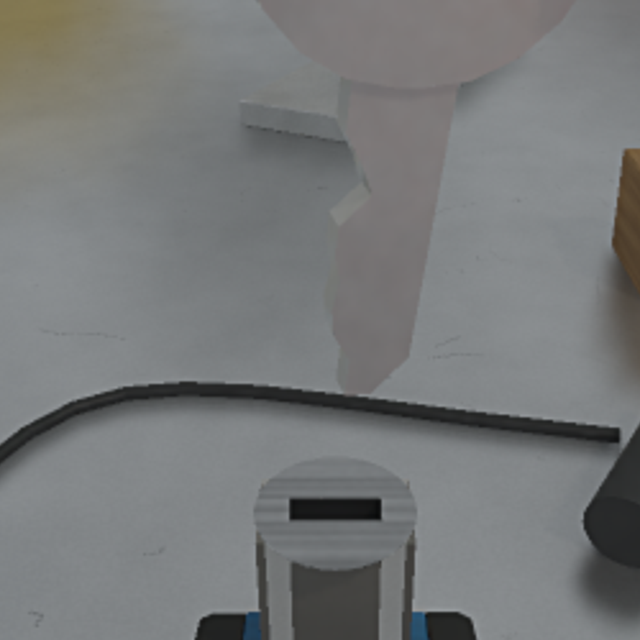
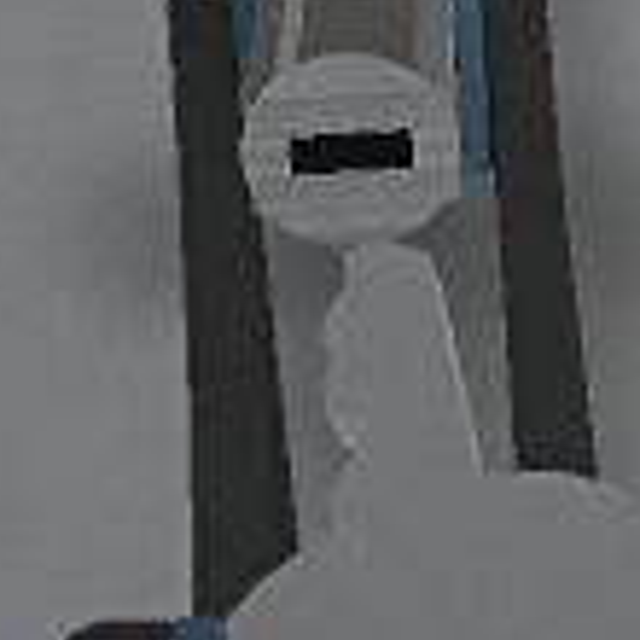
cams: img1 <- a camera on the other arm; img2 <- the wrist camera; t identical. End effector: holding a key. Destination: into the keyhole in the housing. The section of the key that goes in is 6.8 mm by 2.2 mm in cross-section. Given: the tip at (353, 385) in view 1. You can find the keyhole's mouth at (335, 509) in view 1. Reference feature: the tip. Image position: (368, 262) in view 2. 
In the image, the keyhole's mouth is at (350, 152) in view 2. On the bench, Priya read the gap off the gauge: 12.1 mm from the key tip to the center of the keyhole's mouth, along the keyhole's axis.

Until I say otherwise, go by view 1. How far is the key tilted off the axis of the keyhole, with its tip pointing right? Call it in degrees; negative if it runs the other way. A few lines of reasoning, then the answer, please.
Tip at (353, 385)
20 mm back along its center line: (393, 121)
If it were straight, that would be at (356, 119)
The difference has a component of 36.9 px right
At about 16.26 px/mm, that's 36.9 / 16.26 = 2.3 mm
Its rear end leans asin(2.3 / 20) = 7° that way, so its tip points left
Answer: -7
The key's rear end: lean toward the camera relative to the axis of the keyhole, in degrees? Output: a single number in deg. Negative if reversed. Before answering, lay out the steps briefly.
If it were straight, the key would be seen about 55° from end-on
It's seen about 55° from end-on
Its rear end leans 55 - 55 = 0°
Answer: 0
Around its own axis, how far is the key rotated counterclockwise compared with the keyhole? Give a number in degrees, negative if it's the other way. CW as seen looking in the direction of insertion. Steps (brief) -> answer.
Across its tip, its midline runs from (340, 386) to (367, 384)
Matched to the keyhole, that would run from (339, 384) to (367, 386)
So it's rolled about 16° counterclockwise
Answer: 16
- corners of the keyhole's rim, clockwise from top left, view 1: (289, 498), (380, 498), (382, 521), (288, 521)
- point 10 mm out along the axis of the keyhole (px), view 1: (335, 407)
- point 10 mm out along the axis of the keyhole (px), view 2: (344, 240)
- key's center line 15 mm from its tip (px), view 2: (396, 425)
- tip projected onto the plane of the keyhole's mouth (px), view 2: (374, 154)
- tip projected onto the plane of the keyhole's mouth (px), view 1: (352, 511)
